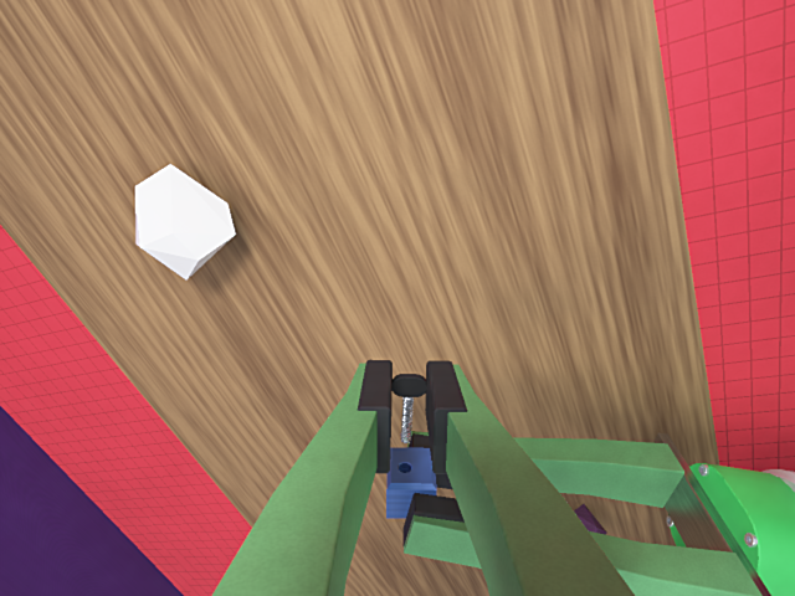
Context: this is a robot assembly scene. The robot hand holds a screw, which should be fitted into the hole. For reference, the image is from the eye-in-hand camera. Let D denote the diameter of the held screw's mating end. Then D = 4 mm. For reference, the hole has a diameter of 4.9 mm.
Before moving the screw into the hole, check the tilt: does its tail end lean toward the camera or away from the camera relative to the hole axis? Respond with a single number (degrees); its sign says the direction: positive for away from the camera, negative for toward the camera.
-1
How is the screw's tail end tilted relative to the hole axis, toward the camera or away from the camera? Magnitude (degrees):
1 deg toward
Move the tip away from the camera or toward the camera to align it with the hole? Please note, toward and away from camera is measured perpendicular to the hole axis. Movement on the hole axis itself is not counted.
Toward
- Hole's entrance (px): (404, 467)
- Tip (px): (405, 439)
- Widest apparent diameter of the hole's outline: 13 px
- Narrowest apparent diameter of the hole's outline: 10 px
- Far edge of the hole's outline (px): (405, 462)
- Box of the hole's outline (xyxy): [398, 462, 411, 472]
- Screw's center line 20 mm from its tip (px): (408, 399)
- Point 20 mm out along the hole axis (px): (406, 427)
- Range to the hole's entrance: 21.1 cm
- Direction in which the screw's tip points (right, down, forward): [-0.05, 0.88, 0.48]
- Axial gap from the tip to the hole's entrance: 9.9 mm
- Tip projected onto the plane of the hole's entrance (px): (405, 458)
